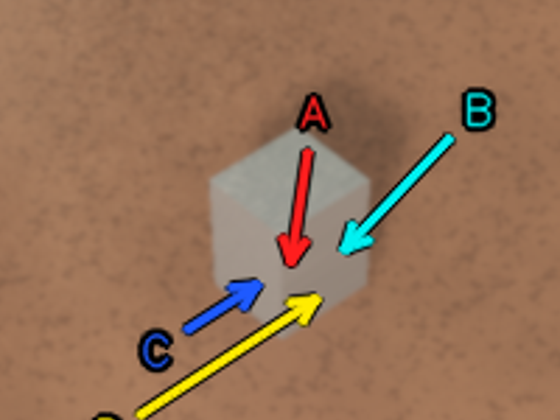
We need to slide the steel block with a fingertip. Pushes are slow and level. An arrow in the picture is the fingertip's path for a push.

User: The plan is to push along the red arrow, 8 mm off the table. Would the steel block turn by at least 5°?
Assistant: No
